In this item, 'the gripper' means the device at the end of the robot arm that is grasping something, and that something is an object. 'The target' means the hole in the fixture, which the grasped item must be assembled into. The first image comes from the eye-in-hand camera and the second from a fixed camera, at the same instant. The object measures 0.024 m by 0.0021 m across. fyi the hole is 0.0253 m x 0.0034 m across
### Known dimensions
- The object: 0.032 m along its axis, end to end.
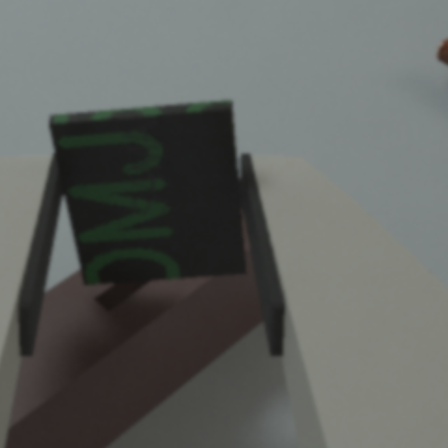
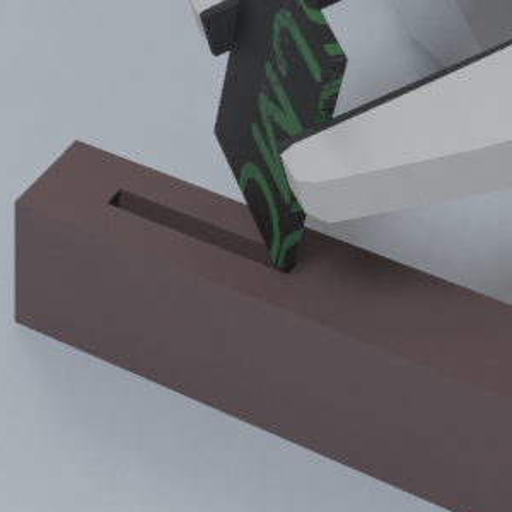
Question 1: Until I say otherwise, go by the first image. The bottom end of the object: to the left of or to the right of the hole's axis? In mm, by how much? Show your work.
Bottom at (165, 275), hole at (162, 261)
Gap along the axis ≈ 3.7 mm
Pushed straight in, it lands at (164, 292)
Its miss has a component of 2.6 px to the right
Scale that way ≈ 6.6 px/mm
Offset = 2.6 / 6.6 = 0.4 mm
Answer: Right, 0.4 mm

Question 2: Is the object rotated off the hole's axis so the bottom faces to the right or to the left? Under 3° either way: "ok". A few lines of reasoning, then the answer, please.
Bottom at (165, 275)
30 mm back along its center line: (142, 122)
If it were straight, that would be at (166, 117)
The difference has a component of 24.6 px to the left
At about 7.65 px/mm, that's 24.6 / 7.65 = 3.2 mm
Its top leans asin(3.2 / 30) = 6° that way, so its bottom points to the right
Answer: Right

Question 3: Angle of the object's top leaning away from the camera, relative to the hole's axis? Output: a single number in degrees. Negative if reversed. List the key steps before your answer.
Bottom at (165, 275)
30 mm back along its center line: (142, 122)
If it were straight, that would be at (166, 117)
The difference has a component of 4.7 px nearer to the camera
At about 4.86 px/mm, that's 4.7 / 4.86 = 1.0 mm
Its top leans asin(1.0 / 30) = 2° that way, so its bottom points further from the camera
Answer: -2

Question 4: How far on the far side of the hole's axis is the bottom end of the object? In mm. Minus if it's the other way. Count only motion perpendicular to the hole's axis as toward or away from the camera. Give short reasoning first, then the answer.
The first image: bottom at (165, 275), hole at (162, 261)
The second image: bottom at (251, 197), hole at (201, 230)
Let g be the gap along the axis, d the offset away from the first image's camera, and s the offset to the right in the first image
s ≈ 0.4 mm
In the first image it looks -2.0 mm out along the axis: 0.69 g + 0.73 d = -2.0
In the second image it looks 4.5 mm out along the axis: 0.77 g - 0.23 d + 0.6 s = 4.5
Solving: g = 3.7 mm, d = -6.2 mm
Answer: -6.2

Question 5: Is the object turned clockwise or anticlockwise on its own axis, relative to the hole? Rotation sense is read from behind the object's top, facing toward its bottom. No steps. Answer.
Clockwise

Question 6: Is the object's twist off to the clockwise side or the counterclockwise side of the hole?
clockwise
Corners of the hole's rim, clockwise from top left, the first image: (93, 298), (211, 215), (227, 227), (108, 311)
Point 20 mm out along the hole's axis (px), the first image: (163, 164)
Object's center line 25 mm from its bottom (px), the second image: (288, 38)
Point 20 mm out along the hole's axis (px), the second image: (215, 98)
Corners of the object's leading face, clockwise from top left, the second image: (213, 133), (229, 131), (292, 266), (276, 268)
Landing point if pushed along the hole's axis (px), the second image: (248, 220)
